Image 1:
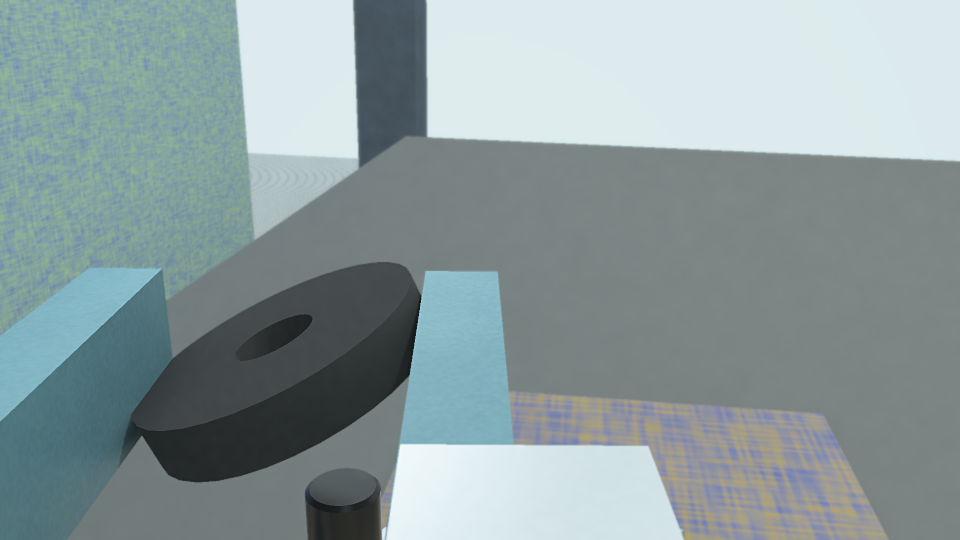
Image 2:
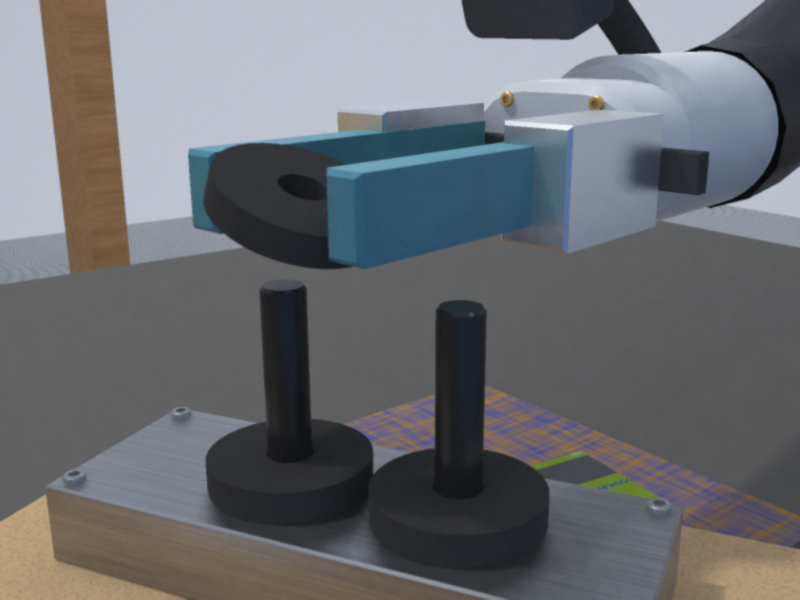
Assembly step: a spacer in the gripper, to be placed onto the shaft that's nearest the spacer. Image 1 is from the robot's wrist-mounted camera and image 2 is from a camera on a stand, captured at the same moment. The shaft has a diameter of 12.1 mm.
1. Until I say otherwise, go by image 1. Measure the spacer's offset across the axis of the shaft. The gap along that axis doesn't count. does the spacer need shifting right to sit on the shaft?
yes

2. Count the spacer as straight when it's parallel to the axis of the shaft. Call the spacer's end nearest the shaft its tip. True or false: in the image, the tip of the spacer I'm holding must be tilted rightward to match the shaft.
False
